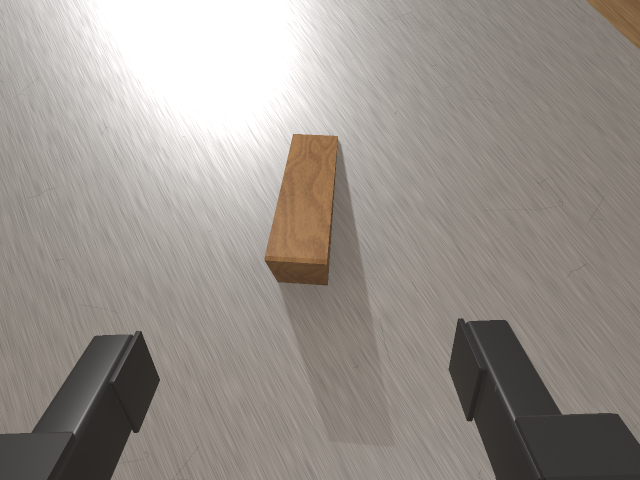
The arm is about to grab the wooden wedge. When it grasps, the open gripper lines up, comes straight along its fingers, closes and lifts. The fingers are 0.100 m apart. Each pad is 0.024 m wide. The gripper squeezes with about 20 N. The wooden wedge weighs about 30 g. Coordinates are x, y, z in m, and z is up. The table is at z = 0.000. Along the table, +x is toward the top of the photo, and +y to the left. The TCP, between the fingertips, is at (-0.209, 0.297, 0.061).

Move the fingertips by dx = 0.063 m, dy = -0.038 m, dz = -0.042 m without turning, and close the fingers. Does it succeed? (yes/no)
no

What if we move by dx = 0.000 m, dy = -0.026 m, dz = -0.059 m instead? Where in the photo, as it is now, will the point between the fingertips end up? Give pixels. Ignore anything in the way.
(364, 356)

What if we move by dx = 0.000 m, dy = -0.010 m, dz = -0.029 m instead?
(332, 353)
